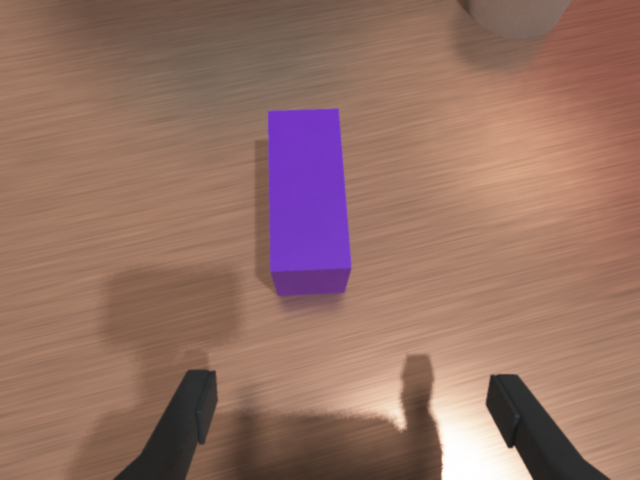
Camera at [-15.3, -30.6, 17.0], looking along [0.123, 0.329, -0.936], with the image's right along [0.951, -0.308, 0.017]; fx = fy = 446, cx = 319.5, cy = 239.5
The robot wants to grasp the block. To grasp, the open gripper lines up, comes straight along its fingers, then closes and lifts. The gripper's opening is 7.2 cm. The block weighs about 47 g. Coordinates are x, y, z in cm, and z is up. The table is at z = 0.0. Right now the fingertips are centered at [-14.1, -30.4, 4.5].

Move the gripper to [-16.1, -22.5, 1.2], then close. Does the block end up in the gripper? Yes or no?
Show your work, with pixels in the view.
Open fingertips: [134, 200] and [320, 204]
Their height above the table: 1.2 cm
Way in: a finger hits the block at [341, 243].
Answer: No

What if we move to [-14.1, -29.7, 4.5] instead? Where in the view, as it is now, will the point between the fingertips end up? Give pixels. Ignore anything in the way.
[343, 359]

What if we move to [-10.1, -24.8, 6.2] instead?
[423, 137]

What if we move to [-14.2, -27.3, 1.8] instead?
[313, 299]

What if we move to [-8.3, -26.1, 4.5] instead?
[481, 188]
